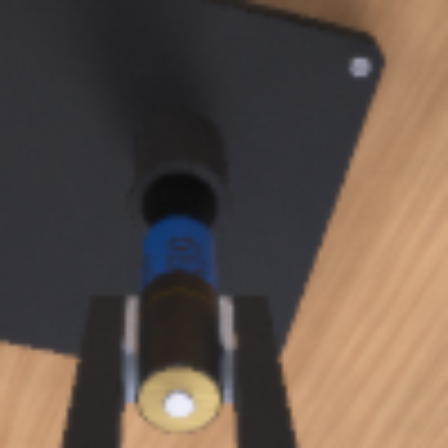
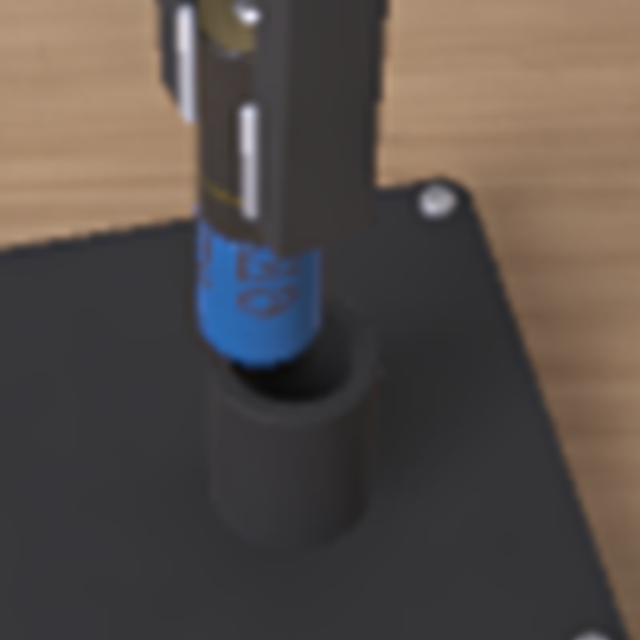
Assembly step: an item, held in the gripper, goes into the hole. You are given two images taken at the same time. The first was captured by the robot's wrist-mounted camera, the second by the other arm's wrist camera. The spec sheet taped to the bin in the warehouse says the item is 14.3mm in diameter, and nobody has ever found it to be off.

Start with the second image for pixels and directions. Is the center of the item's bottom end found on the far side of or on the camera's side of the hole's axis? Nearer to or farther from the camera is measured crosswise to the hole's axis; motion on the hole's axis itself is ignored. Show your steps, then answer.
The second image: tip at [260, 317], hole at [293, 353]
The first image: tip at [179, 247], hole at [179, 206]
Let g be the gap along the axis, d the offset away from the second image's camera, and s the offset to the right in the second image
s ≈ -4.0 mm
In the second image it looks 4.3 mm out along the axis: 0.63 g + 0.78 d + 0.01 s = 4.3
In the first image it looks 8.2 mm out along the axis: 0.46 g - 0.39 d - 0.8 s = 8.2
Solving: g = 9.3 mm, d = -1.9 mm
=> camera's side
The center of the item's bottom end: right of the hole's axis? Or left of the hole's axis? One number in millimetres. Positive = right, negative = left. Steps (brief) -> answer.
Tip at [260, 317], hole at [293, 353]
Gap along the axis ≈ 9.3 mm
Pushed straight in, it lands at [260, 365]
Its miss has a component of 32.9 px left
Scale that way ≈ 8.19 px/mm
Offset = 32.9 / 8.19 = 4.0 mm
=> -4.0
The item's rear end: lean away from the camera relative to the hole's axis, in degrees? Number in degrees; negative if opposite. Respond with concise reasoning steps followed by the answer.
If it were straight, the item would be seen about 40° from end-on
It's seen about 40° from end-on
Its rear end leans 40 - 40 = 0°
=> 0
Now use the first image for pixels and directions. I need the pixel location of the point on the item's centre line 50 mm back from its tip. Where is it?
[179, 400]
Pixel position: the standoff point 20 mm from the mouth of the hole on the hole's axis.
[179, 255]
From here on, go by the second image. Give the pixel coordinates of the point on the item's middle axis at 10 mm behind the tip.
[259, 262]
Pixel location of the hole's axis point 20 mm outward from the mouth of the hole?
[294, 245]
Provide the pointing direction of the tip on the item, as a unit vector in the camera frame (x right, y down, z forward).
[0.04, 0.63, 0.78]
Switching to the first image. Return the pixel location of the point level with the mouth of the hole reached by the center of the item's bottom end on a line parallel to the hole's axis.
[179, 225]
